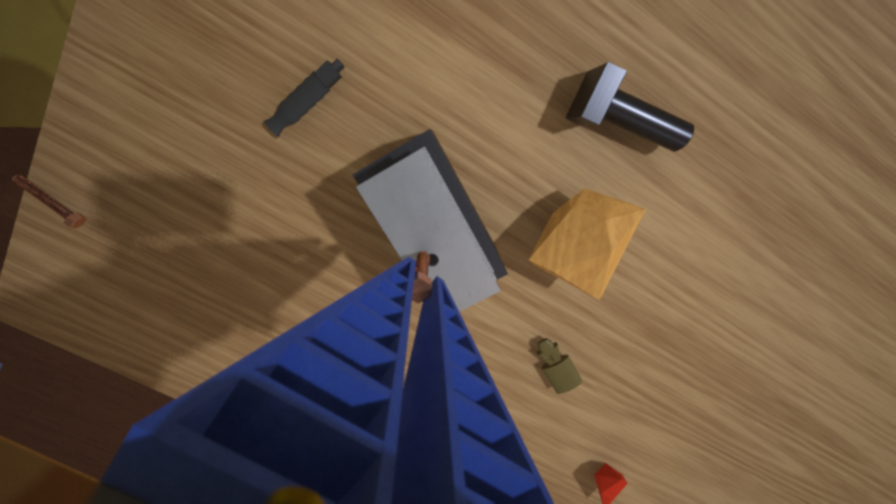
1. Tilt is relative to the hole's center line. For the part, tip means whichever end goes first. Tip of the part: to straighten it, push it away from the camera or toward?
Toward
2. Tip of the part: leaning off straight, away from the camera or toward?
Away
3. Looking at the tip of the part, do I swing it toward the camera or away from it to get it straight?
Toward
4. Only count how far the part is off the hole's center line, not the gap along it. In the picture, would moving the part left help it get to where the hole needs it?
No
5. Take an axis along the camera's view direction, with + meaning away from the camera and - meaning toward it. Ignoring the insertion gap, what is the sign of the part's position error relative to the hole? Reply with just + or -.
-
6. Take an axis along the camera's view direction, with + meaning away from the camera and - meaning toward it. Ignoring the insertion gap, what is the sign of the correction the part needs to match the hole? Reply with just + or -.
+
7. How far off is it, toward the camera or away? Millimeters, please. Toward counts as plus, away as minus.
+1 mm
